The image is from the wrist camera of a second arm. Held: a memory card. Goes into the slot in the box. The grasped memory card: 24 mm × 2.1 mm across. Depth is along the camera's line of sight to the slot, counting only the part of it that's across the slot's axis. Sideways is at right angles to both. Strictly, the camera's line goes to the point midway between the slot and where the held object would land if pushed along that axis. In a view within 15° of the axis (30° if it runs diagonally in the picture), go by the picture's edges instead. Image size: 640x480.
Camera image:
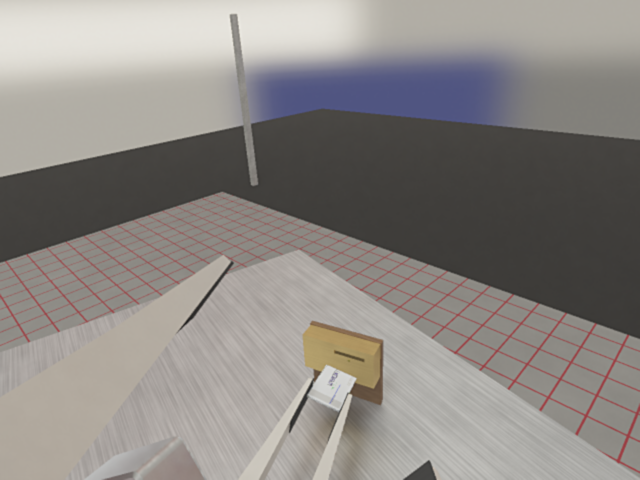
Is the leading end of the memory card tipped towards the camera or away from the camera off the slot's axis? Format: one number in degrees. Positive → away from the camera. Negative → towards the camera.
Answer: 1.0
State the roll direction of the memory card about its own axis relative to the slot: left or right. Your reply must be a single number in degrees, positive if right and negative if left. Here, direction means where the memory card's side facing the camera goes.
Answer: 11.8
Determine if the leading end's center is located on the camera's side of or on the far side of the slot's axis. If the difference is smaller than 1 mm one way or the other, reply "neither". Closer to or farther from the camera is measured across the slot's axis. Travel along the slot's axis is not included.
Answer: Far side
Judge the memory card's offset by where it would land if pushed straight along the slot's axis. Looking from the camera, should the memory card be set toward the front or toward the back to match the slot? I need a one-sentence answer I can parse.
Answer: It should be set toward the front.
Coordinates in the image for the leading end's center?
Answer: [341, 372]
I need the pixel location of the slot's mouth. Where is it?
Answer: [348, 356]
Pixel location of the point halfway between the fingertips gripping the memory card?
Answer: [329, 391]
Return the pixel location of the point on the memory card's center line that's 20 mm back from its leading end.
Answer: [330, 391]
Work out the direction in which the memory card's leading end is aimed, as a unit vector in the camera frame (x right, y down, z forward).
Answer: [0.42, -0.41, 0.81]
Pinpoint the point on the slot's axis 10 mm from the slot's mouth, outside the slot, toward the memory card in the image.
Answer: [343, 364]
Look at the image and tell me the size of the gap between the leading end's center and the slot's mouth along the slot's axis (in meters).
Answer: 0.0141
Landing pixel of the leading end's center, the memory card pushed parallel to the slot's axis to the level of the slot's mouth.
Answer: [348, 360]
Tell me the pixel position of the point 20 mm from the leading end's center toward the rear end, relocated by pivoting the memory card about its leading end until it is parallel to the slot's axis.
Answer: [328, 390]
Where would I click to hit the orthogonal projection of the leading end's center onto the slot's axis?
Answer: [341, 368]
